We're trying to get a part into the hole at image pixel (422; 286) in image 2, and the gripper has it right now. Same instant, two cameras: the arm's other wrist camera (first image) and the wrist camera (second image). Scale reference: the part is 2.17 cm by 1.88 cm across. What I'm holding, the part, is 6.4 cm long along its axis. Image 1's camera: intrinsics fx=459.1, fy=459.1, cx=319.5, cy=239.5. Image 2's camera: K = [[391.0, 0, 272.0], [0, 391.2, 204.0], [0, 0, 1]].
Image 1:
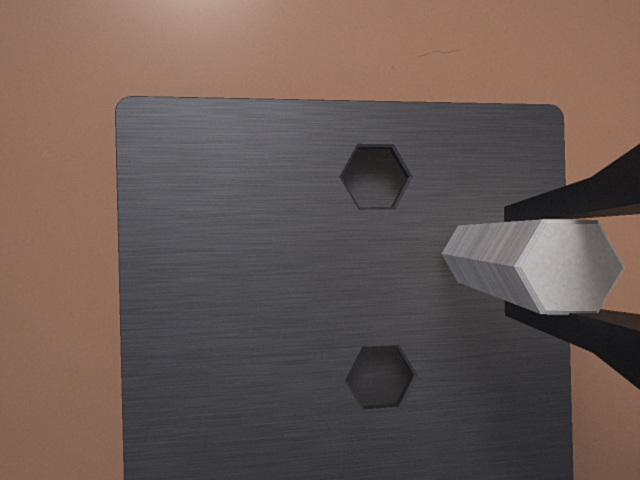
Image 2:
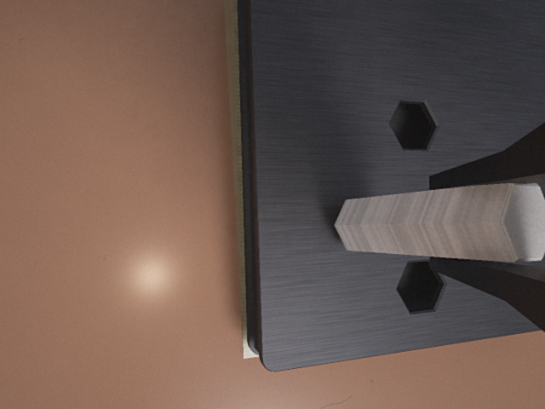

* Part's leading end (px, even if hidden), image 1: (473, 253)
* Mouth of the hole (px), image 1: (376, 176)
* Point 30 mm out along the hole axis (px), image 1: (406, 160)
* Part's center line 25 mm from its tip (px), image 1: (500, 257)
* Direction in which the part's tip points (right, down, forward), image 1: [0.03, -0.01, 1.00]
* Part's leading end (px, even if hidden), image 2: (356, 224)
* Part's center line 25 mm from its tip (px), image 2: (406, 224)
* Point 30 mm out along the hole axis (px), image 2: (480, 300)
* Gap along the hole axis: 4 mm
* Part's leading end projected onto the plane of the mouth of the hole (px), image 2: (351, 224)
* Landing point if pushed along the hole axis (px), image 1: (467, 253)
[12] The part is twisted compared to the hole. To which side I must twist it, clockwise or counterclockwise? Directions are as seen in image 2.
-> Counterclockwise
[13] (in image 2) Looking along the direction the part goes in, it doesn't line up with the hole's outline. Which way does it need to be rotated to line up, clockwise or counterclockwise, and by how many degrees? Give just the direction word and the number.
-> counterclockwise 2
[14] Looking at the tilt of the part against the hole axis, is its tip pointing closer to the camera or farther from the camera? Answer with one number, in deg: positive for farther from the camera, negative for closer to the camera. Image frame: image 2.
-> -10
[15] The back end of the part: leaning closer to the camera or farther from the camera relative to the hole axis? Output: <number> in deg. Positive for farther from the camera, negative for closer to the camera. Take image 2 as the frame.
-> 10
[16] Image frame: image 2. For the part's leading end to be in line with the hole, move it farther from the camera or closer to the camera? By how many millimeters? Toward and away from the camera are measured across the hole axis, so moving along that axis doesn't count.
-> 36 mm farther
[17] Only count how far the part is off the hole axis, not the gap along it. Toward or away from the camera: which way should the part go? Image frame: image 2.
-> Away from the camera
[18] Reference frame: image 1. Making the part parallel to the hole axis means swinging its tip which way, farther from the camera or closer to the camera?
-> Closer
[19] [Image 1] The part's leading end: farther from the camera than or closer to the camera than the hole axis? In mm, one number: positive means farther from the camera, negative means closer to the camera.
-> 28
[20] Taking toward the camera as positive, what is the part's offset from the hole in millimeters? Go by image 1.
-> -28 mm
